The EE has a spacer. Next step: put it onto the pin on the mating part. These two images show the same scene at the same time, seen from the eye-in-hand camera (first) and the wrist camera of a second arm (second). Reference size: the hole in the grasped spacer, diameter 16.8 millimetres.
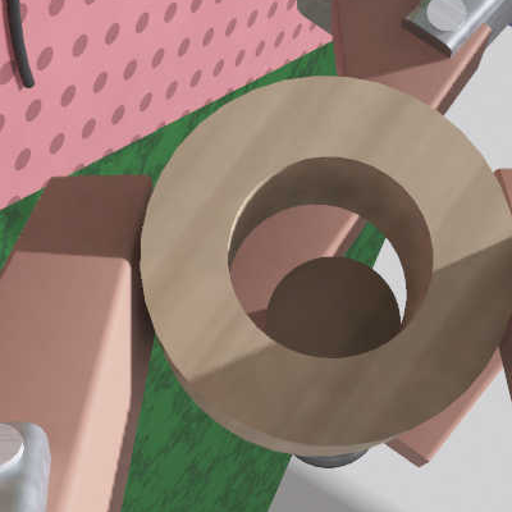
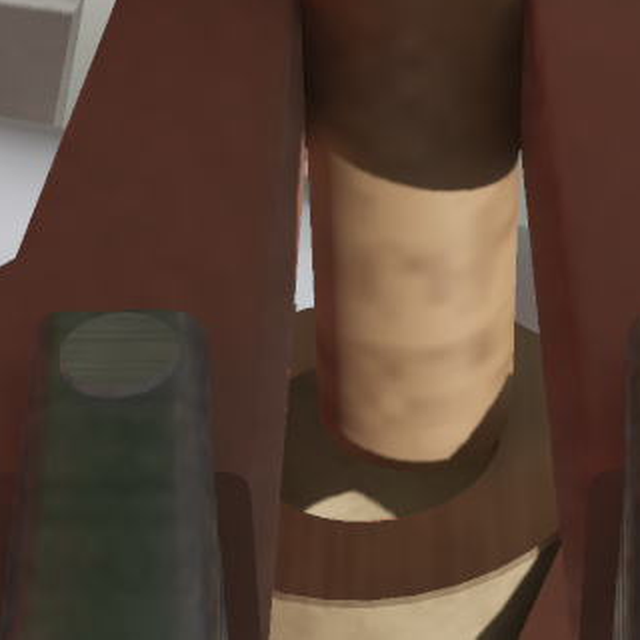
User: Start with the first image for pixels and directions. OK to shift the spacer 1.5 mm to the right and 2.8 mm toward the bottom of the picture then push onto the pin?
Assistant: Not yet. Swing the spacer's back end 5° to the left, pivoting on its leading end. Then make that move, and guide it straight on.
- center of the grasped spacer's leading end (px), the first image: (317, 291)
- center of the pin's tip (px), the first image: (333, 322)
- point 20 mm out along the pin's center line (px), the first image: (334, 284)
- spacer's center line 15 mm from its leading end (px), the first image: (330, 256)
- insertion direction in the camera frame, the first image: [0.01, 0.16, 0.99]
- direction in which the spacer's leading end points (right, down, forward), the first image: [-0.07, 0.18, 0.98]
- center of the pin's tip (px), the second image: (415, 402)
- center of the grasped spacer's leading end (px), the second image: (373, 433)
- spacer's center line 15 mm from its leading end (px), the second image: (388, 599)
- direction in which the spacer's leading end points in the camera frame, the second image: [-0.07, -0.86, -0.50]
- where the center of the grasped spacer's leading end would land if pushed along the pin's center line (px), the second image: (372, 417)
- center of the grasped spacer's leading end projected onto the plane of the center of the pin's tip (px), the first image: (317, 293)
